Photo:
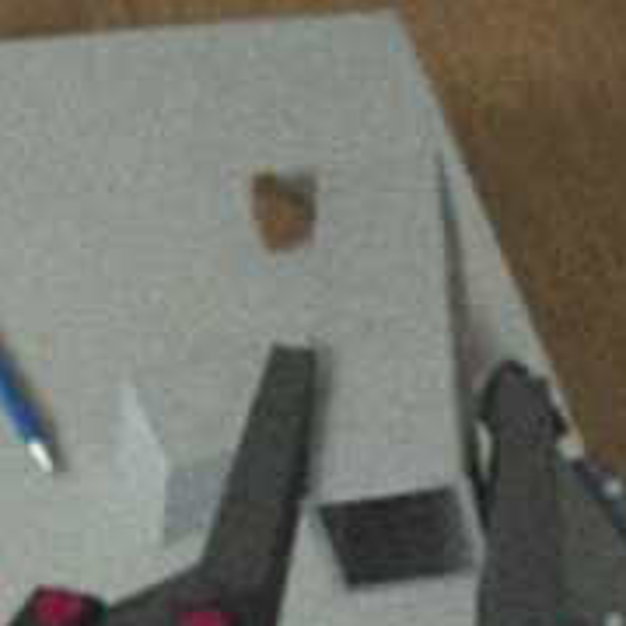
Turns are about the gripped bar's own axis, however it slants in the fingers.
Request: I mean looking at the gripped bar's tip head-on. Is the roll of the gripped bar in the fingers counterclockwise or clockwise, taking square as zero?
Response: clockwise
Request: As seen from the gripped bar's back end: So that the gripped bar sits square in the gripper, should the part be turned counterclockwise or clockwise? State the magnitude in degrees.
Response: clockwise, 17°
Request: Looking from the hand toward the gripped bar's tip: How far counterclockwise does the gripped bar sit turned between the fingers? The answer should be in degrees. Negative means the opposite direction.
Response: 17
